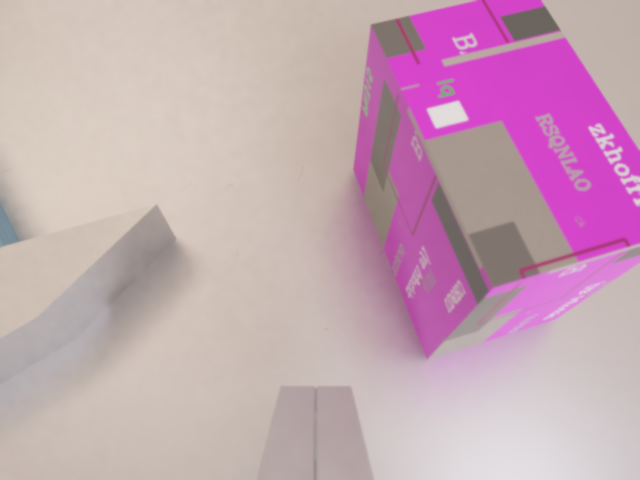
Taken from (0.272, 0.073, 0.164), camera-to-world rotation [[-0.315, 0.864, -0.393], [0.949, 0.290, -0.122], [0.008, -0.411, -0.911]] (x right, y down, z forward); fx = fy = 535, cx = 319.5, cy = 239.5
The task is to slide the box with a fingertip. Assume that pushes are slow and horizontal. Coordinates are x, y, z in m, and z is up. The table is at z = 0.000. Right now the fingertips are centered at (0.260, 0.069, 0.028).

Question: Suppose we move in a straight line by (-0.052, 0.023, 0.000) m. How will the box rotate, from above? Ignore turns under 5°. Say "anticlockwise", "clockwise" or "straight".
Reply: anticlockwise
